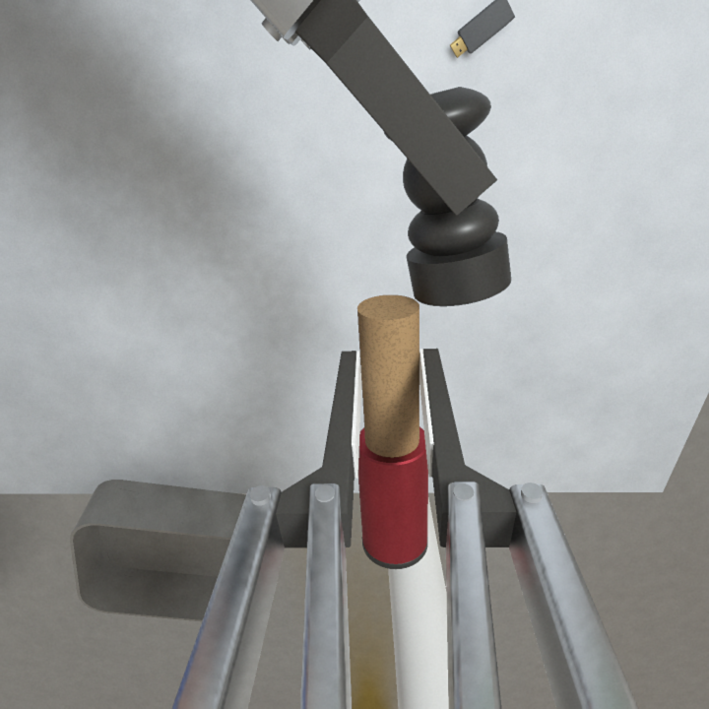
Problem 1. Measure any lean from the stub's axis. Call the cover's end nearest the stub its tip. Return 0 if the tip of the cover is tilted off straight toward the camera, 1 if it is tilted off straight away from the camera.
0

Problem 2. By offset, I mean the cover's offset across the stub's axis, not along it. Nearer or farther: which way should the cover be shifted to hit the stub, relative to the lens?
Nearer

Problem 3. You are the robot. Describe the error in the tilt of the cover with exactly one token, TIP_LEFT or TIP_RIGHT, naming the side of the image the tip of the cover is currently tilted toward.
TIP_RIGHT

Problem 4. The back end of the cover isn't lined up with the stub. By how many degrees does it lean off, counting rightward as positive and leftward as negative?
-10°

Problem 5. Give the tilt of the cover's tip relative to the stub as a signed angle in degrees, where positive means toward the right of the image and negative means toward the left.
+10°

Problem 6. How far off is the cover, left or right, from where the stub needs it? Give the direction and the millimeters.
22.9 mm right
